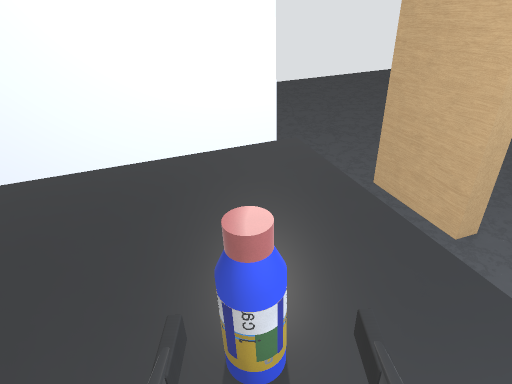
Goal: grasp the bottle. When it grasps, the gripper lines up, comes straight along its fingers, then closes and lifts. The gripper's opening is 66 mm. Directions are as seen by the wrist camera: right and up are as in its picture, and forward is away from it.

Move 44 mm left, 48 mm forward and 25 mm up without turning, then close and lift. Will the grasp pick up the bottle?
No
